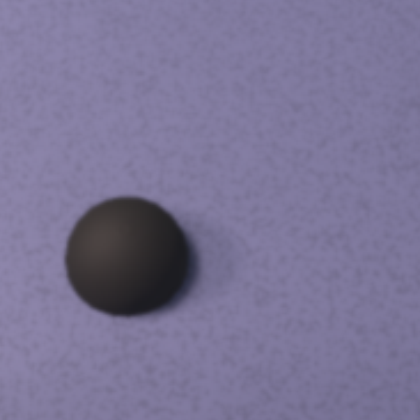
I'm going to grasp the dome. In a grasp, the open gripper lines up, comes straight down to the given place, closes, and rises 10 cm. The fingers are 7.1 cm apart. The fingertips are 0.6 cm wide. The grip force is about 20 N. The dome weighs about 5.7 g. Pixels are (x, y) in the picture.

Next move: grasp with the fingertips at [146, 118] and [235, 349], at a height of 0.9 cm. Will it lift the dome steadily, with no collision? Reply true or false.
false
